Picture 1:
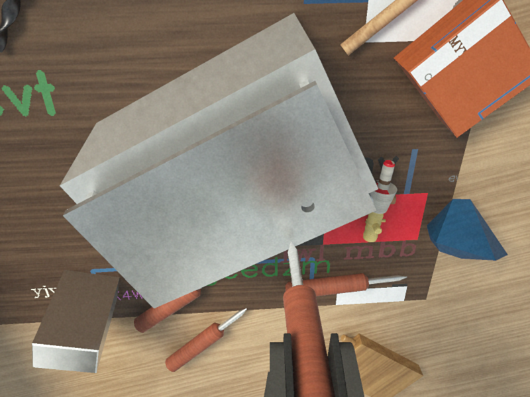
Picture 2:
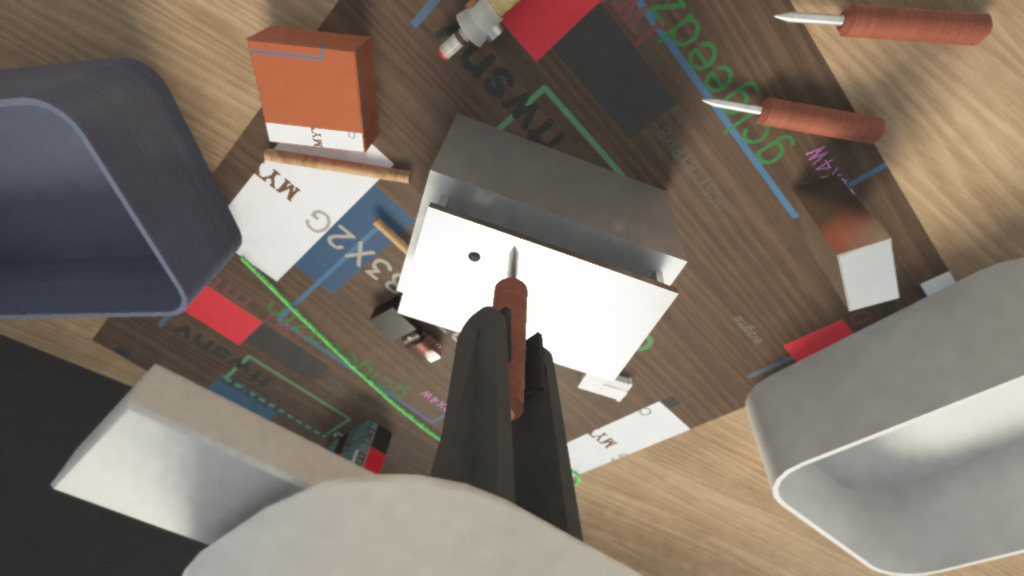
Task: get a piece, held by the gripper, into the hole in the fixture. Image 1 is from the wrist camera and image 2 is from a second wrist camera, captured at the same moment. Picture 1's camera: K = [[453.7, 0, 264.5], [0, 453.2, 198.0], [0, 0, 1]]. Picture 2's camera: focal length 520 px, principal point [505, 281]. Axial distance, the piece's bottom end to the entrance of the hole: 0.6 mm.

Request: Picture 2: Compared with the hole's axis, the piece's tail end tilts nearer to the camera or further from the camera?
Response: nearer
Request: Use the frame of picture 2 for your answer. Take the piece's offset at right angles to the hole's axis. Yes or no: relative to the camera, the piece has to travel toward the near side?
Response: No
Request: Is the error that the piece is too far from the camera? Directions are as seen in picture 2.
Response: No
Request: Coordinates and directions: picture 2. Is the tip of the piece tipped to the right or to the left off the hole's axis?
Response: left
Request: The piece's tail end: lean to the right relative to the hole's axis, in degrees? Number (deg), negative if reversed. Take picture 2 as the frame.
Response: 2
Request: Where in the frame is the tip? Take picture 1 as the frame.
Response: [291, 242]
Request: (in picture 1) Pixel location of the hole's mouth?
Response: [308, 206]
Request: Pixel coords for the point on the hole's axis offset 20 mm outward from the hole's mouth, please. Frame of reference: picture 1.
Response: [317, 244]
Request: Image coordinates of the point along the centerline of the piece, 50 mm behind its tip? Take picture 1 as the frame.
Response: [310, 368]
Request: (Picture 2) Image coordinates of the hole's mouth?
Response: [474, 256]
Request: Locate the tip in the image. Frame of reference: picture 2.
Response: [514, 245]
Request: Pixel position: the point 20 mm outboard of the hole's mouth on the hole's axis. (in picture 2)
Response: [464, 293]
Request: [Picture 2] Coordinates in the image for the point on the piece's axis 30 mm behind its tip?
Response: [510, 301]
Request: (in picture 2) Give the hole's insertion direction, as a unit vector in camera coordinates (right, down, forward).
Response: [0.10, -0.62, 0.78]
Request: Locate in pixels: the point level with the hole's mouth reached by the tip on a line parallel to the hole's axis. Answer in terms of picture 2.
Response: [514, 244]
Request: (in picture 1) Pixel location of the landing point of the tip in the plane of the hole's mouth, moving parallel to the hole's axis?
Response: [291, 241]
